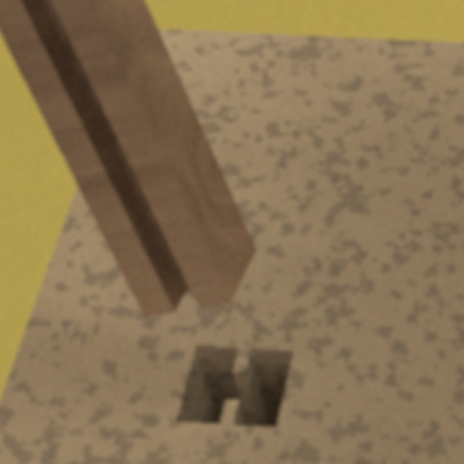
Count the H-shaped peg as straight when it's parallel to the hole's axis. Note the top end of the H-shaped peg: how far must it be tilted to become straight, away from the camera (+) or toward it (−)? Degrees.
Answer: -19°
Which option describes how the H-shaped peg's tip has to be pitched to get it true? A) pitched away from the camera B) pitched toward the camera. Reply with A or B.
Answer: A
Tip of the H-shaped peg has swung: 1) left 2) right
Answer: 2
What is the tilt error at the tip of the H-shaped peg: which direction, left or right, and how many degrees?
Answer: Right, 11°
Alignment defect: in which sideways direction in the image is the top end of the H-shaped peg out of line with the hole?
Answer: Left
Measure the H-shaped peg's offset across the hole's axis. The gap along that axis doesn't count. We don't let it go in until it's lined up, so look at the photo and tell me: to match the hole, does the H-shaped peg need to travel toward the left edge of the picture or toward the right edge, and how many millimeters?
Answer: Toward the right edge, 1.0 mm
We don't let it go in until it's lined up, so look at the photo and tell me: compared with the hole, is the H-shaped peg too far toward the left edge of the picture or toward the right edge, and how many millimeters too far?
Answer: Toward the left edge, 1.0 mm
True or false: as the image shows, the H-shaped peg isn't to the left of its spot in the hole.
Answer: False
